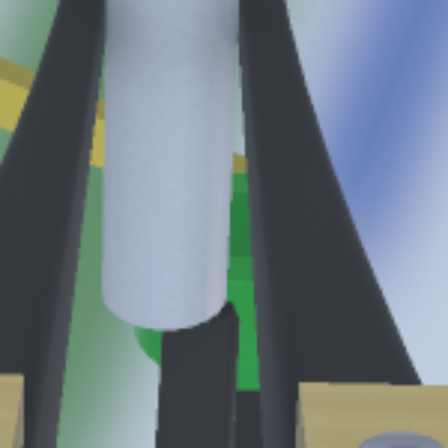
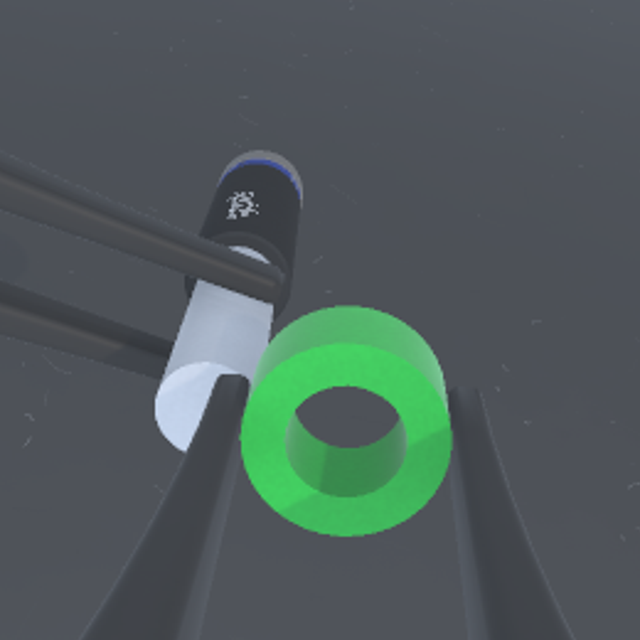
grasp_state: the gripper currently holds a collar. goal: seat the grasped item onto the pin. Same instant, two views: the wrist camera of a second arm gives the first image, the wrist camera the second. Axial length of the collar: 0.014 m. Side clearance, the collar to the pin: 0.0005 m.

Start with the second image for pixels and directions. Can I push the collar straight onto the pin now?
Not yet. Move the collar 1.81 cm left and 0.48 cm away from the camera. Then push it straight on.
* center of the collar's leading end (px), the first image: (242, 223)
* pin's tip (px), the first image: (164, 291)
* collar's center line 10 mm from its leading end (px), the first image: (238, 297)
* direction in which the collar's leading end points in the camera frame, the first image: [0.04, -0.96, -0.27]
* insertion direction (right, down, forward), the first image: [0.03, -0.95, -0.30]
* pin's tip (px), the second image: (206, 410)
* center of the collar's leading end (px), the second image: (348, 397)
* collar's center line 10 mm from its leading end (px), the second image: (346, 429)
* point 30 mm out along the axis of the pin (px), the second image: (178, 522)
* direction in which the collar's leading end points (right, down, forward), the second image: [0.01, -0.32, 0.95]
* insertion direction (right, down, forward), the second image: [-0.02, -0.32, 0.95]
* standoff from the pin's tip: 0.18 cm
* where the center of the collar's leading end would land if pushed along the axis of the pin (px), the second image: (348, 391)
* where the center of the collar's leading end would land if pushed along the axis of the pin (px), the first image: (242, 210)
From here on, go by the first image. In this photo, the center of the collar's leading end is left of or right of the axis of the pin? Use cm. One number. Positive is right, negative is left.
0.85
